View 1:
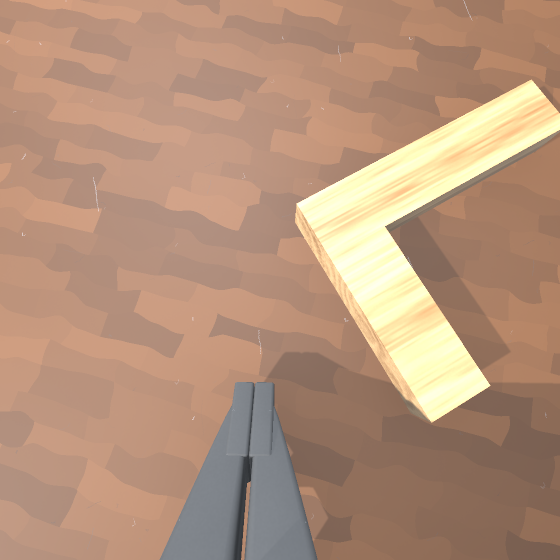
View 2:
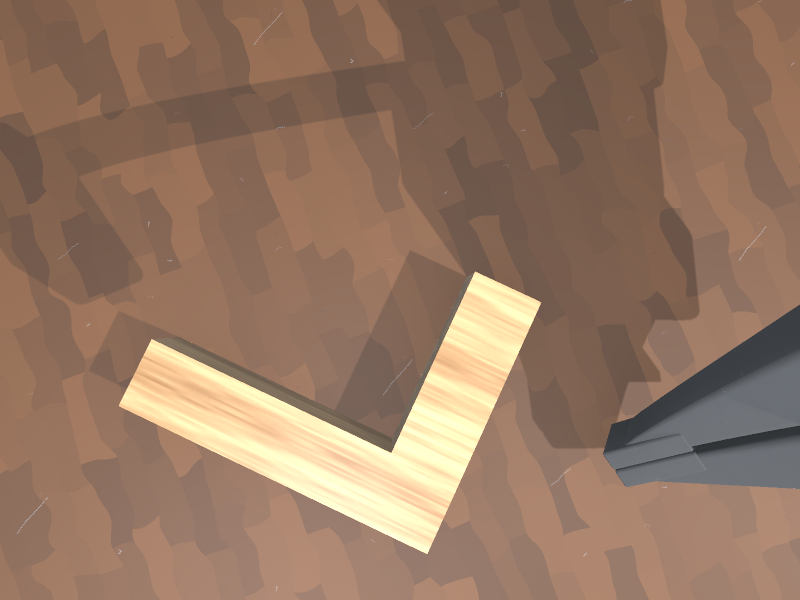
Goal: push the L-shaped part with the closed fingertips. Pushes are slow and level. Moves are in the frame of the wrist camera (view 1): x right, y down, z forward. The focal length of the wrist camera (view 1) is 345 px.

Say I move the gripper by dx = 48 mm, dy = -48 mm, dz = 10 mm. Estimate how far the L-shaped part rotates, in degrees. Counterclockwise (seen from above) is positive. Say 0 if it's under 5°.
0

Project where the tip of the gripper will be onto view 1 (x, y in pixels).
(371, 274)

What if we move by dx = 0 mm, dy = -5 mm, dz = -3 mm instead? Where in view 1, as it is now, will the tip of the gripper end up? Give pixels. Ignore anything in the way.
(255, 386)

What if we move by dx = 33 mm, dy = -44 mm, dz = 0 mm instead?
(341, 284)

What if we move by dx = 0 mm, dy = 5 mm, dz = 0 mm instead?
(255, 409)
